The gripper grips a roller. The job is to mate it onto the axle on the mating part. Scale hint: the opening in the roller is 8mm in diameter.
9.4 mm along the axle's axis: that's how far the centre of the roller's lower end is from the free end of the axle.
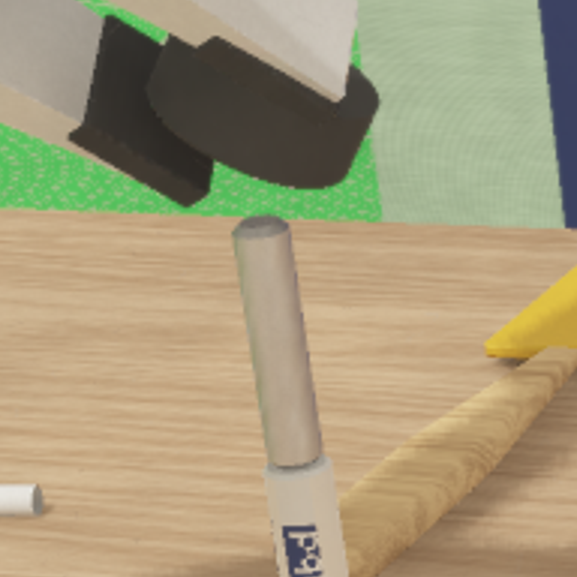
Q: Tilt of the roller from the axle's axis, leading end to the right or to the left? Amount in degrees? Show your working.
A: Leading end at (245, 134)
10 mm back along its center line: (275, 67)
If it were straight, that would be at (233, 59)
The difference has a component of 39.8 px to the right
At about 7.75 px/mm, that's 39.8 / 7.75 = 5.1 mm
Its tail end leans asin(5.1 / 10) = 31° that way, so its leading end points to the left
=> Left, 31 degrees
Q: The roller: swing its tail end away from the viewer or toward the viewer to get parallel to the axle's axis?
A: Away
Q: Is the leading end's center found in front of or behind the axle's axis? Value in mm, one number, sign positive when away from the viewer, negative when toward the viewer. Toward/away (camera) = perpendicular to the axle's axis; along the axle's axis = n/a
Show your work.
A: Leading end at (245, 134), axle at (259, 220)
Gap along the axis ≈ 9.4 mm
Pushed straight on, it lands at (256, 203)
Its miss has a component of 17.8 px away from the viewer
Scale that way ≈ 2.34 px/mm
Offset = 17.8 / 2.34 = 7.6 mm
=> 7.6
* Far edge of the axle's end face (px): (258, 214)
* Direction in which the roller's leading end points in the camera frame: [-0.41, 0.79, 0.45]
